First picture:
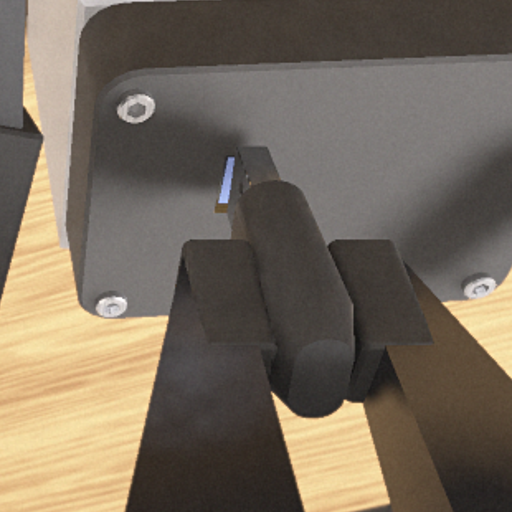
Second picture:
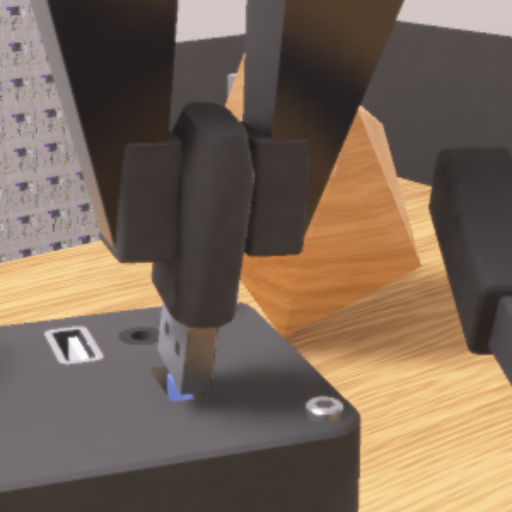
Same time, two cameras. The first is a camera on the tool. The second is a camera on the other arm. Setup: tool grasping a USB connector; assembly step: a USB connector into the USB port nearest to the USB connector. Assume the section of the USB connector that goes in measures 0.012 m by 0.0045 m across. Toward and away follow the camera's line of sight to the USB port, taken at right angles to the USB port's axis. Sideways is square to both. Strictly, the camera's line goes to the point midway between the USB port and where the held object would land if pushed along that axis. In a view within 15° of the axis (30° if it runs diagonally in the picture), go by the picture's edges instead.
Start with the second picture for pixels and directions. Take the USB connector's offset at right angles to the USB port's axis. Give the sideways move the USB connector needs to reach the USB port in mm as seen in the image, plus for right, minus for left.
-1.2 mm
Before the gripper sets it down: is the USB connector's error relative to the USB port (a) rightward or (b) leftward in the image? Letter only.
a
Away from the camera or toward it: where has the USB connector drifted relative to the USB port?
Toward it
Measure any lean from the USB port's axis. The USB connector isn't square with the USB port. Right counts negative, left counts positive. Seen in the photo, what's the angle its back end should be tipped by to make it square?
7°
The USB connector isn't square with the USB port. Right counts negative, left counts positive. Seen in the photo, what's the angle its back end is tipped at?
-7°
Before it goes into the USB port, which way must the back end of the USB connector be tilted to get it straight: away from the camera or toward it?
The back end must be tilted 9° away from the camera.
